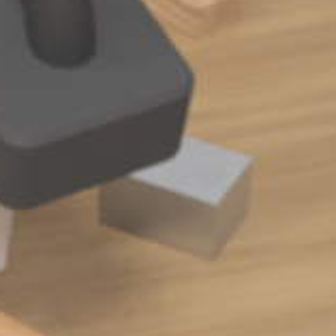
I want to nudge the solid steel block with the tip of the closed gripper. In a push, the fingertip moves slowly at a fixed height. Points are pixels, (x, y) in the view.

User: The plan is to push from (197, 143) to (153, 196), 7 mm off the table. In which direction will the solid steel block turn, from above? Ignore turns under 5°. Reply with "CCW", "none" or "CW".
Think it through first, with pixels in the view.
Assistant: In the view, it goes mostly down.
The center of mass is at (174, 191). Projected to the push's height, it's at (174, 203).
The push's line passes left of the center of mass.
Pushing down, left of the center of mass, turns it counterclockwise.
Answer: CCW
